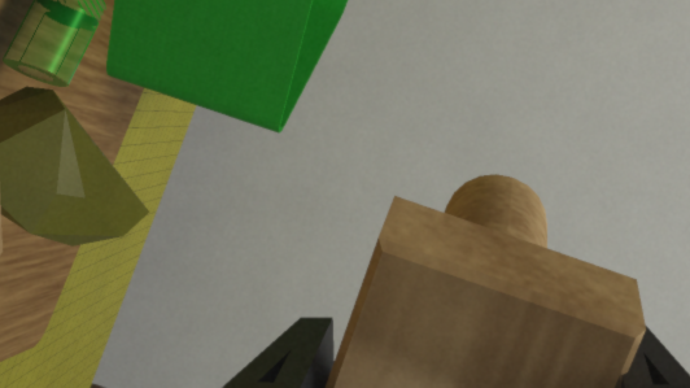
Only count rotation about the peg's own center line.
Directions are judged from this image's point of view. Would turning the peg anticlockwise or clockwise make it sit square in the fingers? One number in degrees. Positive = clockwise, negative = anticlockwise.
-19.2
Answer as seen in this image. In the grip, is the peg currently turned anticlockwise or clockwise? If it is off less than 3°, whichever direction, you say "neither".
clockwise
